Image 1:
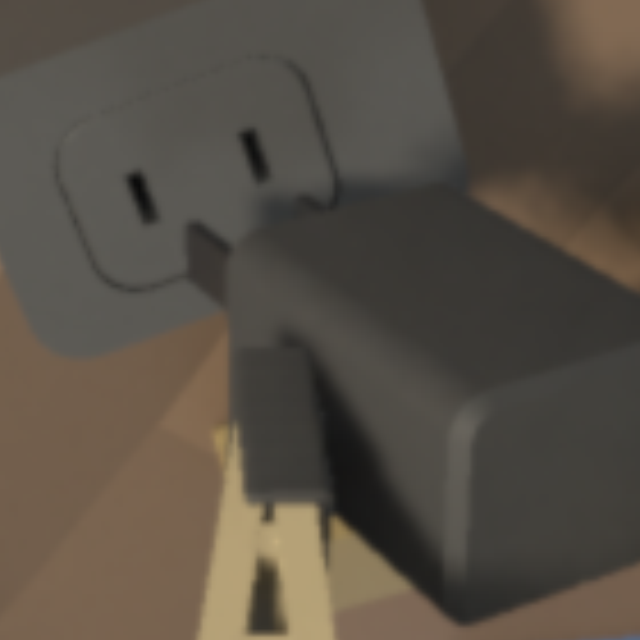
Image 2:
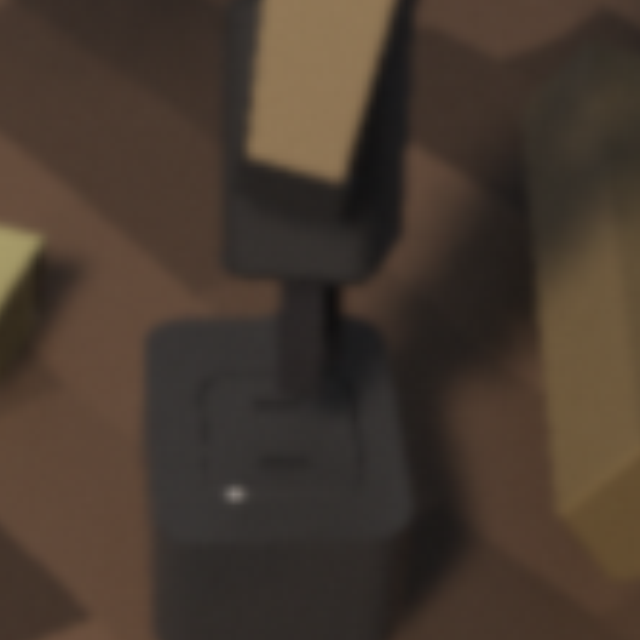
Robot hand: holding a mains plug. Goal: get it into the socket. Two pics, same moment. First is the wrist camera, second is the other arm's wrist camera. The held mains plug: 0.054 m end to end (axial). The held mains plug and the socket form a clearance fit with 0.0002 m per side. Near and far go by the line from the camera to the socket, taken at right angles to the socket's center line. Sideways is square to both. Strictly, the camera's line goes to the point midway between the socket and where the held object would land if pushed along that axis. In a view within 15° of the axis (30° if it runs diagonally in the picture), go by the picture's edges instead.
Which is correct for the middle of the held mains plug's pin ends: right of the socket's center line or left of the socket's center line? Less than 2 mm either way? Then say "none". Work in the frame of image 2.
right
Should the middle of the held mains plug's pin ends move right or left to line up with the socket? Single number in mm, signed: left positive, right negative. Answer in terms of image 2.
+3.5
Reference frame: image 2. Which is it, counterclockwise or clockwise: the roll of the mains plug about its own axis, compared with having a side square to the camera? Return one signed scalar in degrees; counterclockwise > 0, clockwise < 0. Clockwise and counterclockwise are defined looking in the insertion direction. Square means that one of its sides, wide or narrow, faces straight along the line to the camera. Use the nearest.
-12
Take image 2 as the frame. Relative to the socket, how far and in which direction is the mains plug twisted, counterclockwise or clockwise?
It's twisted 18° clockwise.
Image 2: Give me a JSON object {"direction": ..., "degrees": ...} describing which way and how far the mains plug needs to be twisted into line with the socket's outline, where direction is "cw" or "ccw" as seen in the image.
{"direction": "ccw", "degrees": 18}
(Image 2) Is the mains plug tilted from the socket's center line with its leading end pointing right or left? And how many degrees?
right, 2°
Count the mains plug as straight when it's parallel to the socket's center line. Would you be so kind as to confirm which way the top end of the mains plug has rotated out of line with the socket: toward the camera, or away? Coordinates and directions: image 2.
Away
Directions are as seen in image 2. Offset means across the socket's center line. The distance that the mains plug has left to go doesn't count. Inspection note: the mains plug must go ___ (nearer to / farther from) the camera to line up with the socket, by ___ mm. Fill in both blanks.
Nearer to, 2.8 mm
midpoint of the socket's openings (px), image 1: (199, 177)
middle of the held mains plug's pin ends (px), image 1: (245, 234)
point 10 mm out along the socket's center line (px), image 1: (217, 224)
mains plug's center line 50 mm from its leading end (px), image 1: (556, 460)
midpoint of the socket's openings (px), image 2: (280, 432)
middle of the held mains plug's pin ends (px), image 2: (309, 380)
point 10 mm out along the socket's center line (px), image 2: (284, 378)
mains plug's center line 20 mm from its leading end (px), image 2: (313, 243)
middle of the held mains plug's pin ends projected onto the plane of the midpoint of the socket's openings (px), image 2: (305, 421)
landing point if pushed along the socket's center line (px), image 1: (230, 198)
